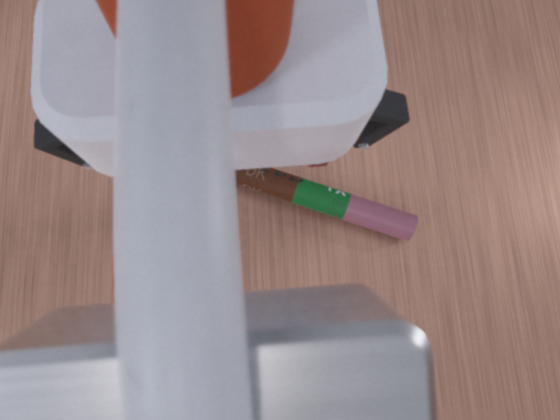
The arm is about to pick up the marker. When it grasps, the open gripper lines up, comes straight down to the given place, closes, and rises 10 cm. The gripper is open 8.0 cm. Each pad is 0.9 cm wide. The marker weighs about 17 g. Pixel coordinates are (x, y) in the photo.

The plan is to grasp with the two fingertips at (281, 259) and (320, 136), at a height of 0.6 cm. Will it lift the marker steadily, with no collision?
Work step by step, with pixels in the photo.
Way in: clear.
The fingers overlap it by 1.0 cm from their tips.
Width at the pads: 1.5 cm
Once gripped, the pads press on it head-on.
Weight: about 17 g
Center of mass: (298, 190), 0.3 cm horizontally from the middle of where it's gripped
The pads can hold that.
Answer: Yes.
